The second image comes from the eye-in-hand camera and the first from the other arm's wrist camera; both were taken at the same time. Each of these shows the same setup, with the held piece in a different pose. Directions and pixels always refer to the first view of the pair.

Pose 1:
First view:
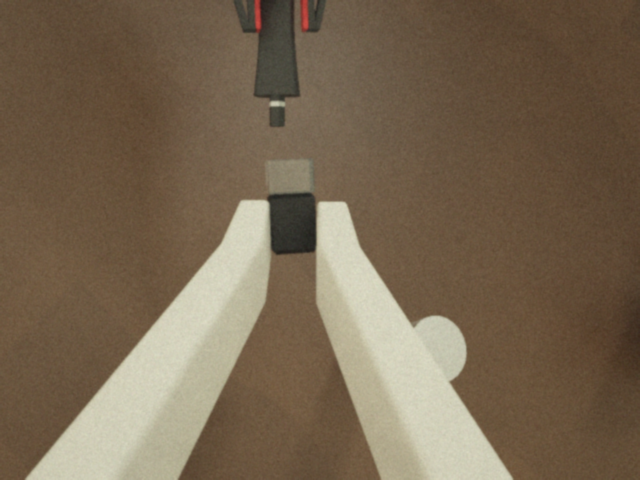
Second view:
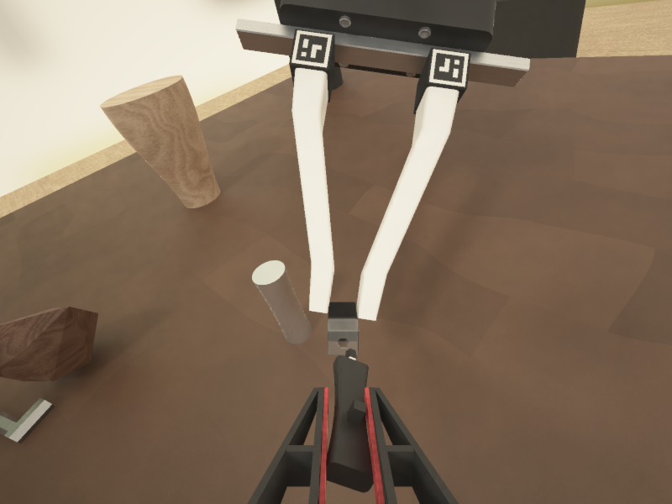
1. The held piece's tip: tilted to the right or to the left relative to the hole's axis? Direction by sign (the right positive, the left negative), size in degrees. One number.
-3
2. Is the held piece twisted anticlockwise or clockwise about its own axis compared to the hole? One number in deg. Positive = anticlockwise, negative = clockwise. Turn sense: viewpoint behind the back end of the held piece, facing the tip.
-22
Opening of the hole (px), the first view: (288, 159)

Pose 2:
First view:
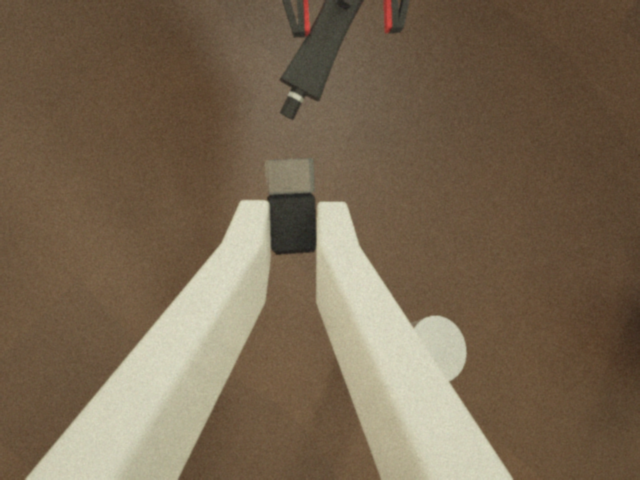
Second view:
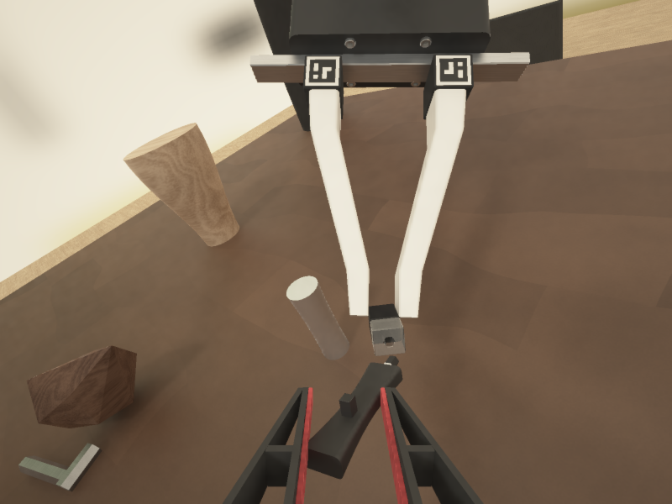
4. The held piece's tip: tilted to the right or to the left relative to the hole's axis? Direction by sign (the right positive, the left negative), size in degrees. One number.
-30
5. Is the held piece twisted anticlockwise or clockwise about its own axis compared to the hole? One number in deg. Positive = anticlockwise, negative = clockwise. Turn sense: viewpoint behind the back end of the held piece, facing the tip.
2
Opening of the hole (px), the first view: (288, 159)
